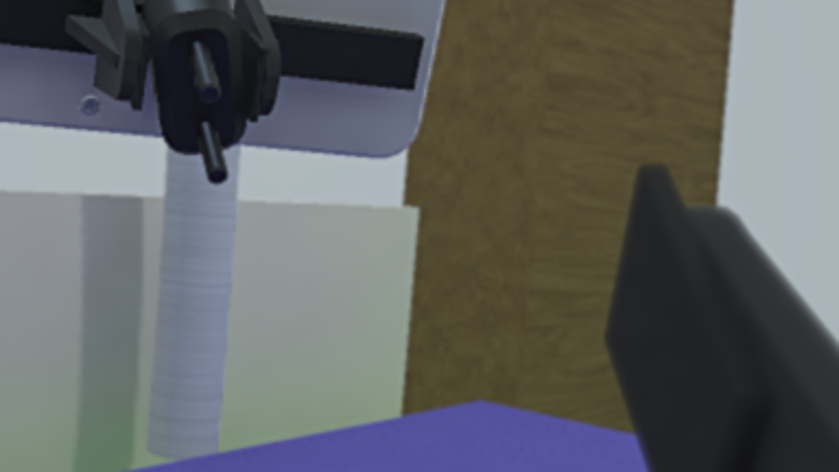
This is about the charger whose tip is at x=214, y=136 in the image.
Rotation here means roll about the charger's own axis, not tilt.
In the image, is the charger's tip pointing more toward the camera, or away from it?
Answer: toward

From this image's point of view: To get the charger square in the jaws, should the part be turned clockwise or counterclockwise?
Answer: clockwise
